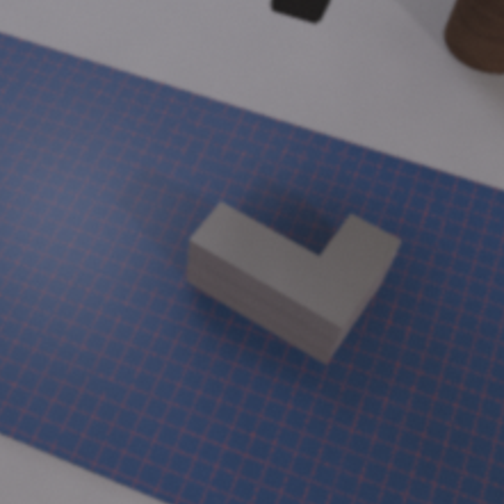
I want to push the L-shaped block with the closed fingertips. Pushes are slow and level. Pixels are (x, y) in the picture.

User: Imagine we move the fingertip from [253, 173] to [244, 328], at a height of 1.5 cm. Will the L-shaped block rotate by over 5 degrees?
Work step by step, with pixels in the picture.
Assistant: In the picture, it goes mostly down.
The center of mass is at [294, 279].
The push's line passes left of the center of mass.
Pushing down, left of the center of mass, turns it counterclockwise.
Answer: Yes.
